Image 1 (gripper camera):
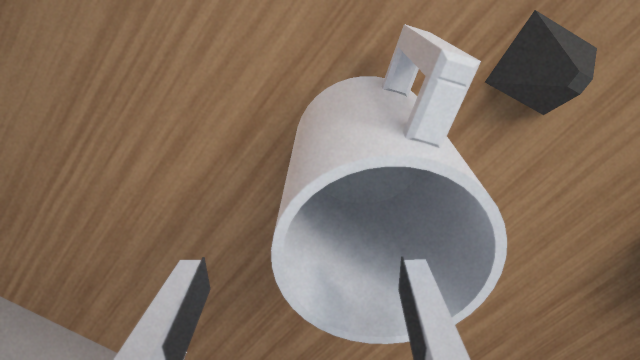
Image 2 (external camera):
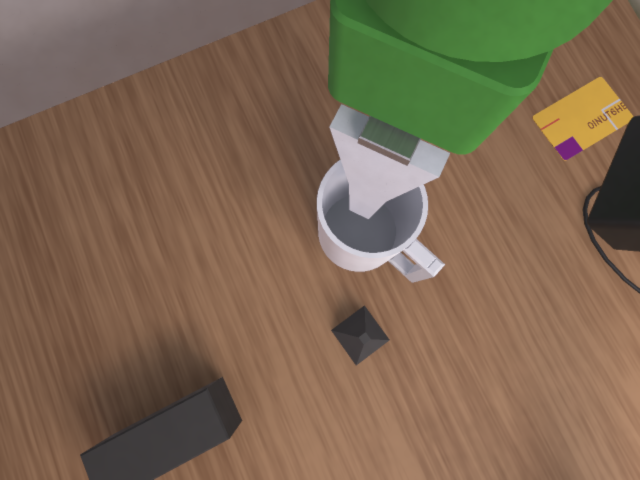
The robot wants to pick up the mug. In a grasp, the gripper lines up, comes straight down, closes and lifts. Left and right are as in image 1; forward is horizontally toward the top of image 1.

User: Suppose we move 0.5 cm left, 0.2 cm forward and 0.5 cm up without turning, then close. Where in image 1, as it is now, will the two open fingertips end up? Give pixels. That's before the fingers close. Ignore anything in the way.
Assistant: [186, 276] and [385, 276]

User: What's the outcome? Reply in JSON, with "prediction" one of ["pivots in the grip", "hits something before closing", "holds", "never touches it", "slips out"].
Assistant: {"prediction": "never touches it"}

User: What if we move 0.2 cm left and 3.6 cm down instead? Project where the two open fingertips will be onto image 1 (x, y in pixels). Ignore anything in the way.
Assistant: [226, 215] and [381, 214]

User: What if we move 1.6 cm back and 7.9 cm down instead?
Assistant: [252, 197] and [373, 197]

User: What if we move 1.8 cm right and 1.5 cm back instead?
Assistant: [263, 307] and [447, 307]

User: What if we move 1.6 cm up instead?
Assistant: [193, 307] and [407, 308]

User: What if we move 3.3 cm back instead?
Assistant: [219, 342] and [391, 343]

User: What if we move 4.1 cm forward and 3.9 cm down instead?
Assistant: [222, 118] and [393, 116]
